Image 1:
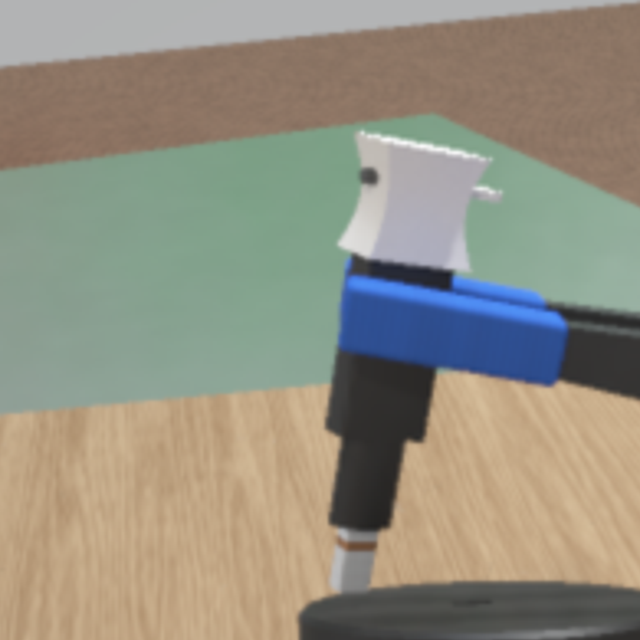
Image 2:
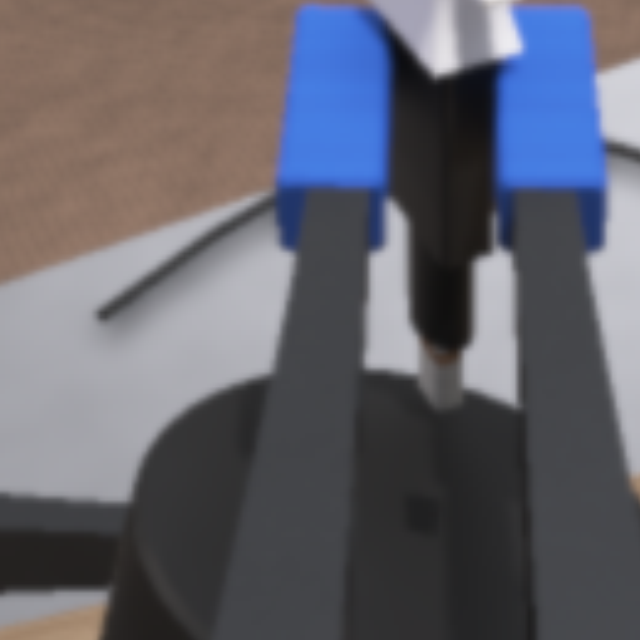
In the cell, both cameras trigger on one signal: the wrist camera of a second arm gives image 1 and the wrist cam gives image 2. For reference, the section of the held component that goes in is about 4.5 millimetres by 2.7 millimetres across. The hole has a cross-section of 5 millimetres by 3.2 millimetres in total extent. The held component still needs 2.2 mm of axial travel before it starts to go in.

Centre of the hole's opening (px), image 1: (471, 603)
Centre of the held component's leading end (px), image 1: (349, 588)
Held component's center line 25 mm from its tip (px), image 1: (382, 388)
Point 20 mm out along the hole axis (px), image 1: (469, 439)
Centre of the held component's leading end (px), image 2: (440, 392)
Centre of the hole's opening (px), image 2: (424, 514)
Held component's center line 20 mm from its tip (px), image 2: (441, 216)
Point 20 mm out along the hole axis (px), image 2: (481, 308)
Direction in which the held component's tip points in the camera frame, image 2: [-0.01, 0.88, 0.47]
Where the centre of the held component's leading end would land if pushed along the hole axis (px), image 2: (434, 412)
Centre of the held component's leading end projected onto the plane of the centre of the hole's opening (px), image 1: (349, 605)

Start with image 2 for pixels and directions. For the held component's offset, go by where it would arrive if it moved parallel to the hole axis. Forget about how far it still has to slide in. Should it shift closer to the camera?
Yes

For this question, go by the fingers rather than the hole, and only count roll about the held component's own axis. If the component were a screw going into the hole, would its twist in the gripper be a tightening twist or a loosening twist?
It would be a loosening twist of 27 degrees.

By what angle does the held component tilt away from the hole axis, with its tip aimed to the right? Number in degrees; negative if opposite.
11

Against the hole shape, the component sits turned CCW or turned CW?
CCW

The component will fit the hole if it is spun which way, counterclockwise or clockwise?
clockwise

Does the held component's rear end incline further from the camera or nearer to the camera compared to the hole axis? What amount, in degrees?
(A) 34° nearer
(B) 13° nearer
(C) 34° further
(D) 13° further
B

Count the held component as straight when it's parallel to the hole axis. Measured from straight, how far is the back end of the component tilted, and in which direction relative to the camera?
13°, toward the camera
